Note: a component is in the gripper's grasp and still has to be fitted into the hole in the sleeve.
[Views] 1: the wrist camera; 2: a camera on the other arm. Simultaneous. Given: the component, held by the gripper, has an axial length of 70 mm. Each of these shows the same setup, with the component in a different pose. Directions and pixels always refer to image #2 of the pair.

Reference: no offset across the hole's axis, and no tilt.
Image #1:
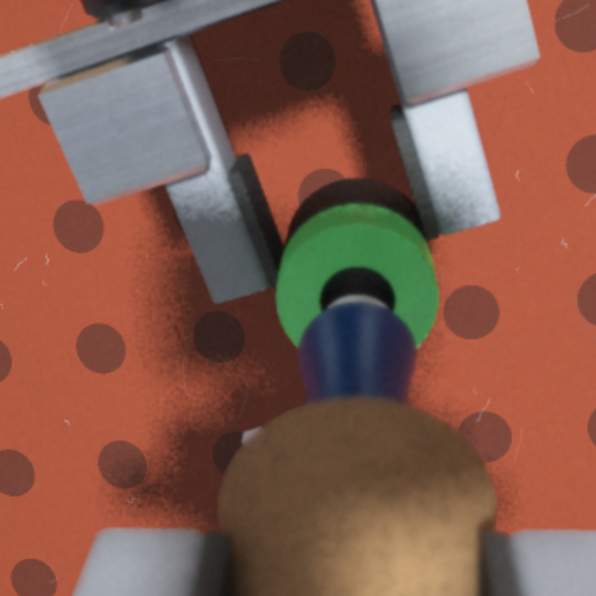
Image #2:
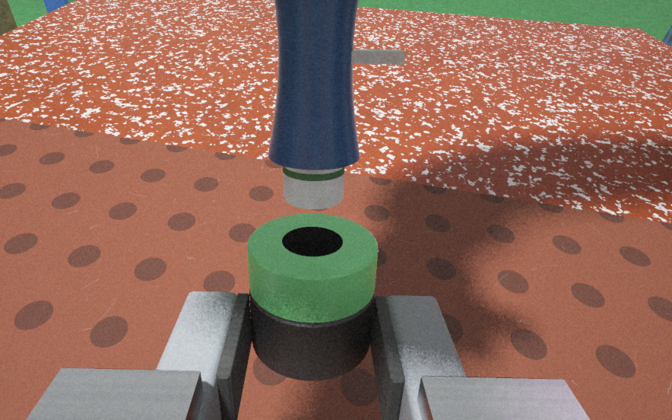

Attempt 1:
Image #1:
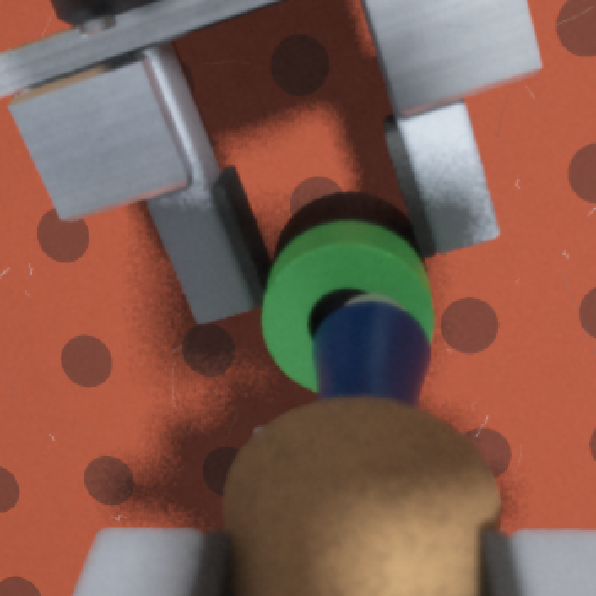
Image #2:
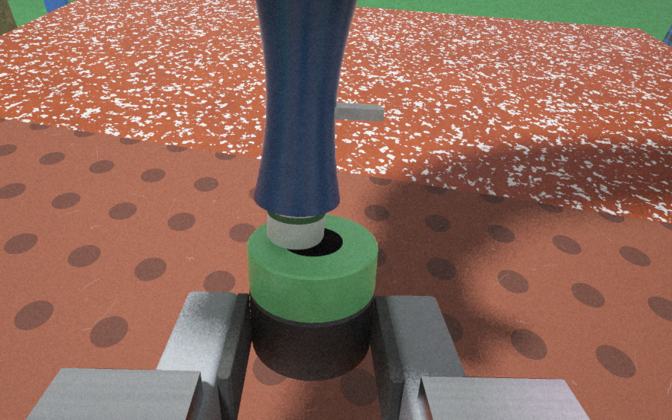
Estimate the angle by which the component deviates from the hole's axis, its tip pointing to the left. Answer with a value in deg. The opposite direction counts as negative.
2
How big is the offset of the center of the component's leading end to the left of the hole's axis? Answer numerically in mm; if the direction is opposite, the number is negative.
3.4
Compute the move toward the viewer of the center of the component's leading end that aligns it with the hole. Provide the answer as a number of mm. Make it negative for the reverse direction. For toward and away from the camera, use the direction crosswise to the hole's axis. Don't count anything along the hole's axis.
1.4
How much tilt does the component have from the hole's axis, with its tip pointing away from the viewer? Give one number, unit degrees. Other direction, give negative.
1
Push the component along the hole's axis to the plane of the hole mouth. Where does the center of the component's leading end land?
(295, 237)
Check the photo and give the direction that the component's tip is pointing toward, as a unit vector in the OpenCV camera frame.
[-0.05, 0.92, 0.39]
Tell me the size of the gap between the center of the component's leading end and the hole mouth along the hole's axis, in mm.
0.4 mm

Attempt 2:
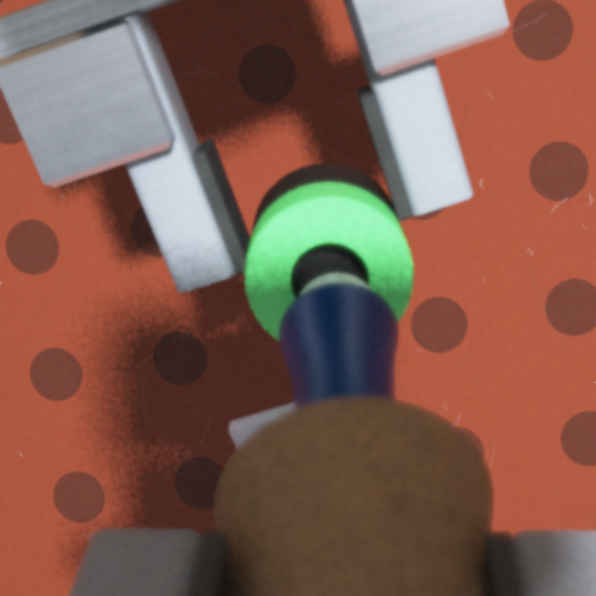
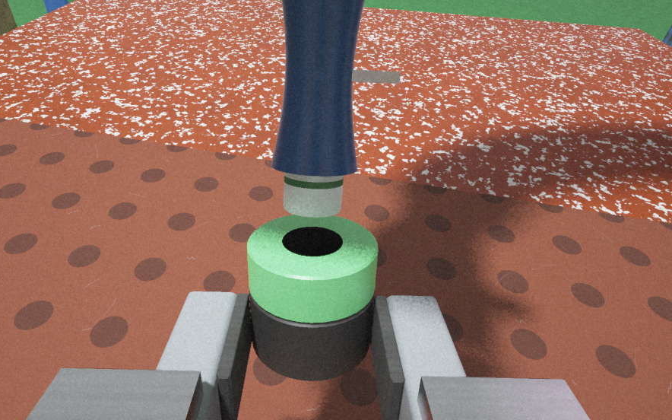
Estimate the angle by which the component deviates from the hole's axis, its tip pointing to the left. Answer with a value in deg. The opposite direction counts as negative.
2
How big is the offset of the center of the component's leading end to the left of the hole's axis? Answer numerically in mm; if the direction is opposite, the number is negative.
0.2
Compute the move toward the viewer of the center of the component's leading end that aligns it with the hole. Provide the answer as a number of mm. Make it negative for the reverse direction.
1.9
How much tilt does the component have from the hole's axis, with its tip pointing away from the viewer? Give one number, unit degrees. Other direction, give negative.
-8
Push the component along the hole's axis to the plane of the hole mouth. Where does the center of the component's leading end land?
(311, 235)
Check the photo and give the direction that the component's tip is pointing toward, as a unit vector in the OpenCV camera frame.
[-0.05, 0.97, 0.25]
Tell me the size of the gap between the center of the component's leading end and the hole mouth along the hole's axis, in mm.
5.9 mm

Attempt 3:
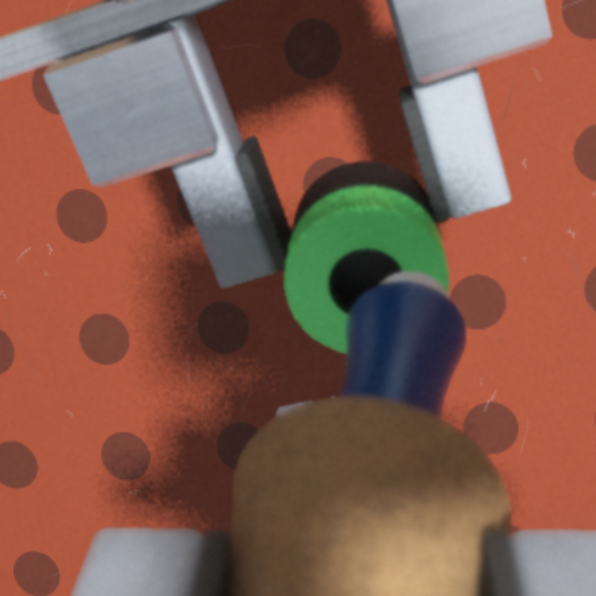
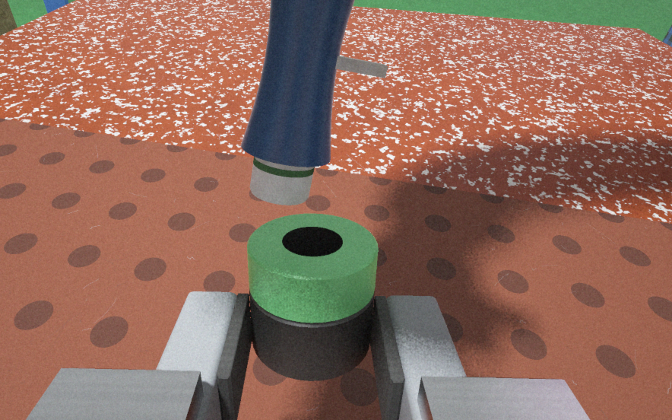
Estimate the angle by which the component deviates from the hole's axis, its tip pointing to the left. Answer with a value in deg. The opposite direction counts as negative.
10
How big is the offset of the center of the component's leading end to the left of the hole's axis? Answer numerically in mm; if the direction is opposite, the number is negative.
6.4
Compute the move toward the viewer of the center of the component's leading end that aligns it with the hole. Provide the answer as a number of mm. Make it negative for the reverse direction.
1.2
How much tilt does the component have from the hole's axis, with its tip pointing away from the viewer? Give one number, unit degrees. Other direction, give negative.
-1
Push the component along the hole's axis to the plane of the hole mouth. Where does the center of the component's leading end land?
(279, 237)
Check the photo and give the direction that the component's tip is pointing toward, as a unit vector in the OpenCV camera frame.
[-0.18, 0.92, 0.35]
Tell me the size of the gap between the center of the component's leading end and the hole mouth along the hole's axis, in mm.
9.5 mm

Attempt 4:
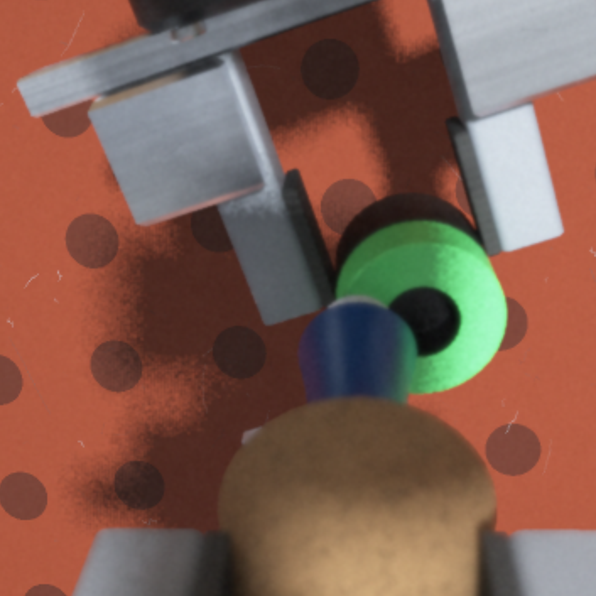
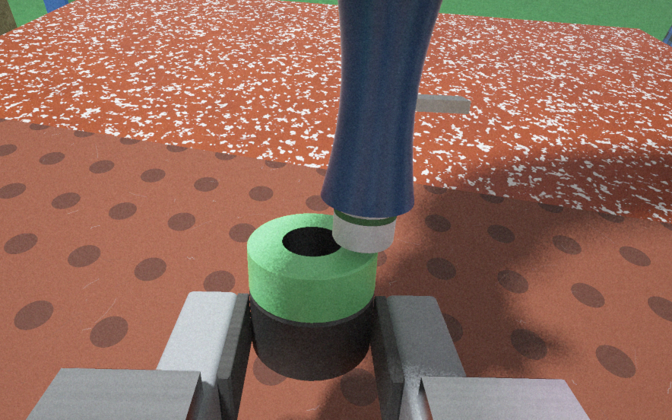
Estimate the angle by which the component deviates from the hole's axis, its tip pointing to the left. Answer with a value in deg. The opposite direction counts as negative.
2
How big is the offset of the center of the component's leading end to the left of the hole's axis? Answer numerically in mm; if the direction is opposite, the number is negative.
-9.4
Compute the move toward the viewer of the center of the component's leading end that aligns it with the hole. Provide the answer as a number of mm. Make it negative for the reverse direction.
-3.0
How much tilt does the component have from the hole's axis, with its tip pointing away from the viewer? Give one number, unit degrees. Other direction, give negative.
1
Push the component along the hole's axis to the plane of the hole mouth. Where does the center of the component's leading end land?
(361, 251)
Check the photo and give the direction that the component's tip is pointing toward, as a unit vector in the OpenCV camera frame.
[-0.05, 0.92, 0.39]
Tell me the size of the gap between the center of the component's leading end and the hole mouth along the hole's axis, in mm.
2.8 mm
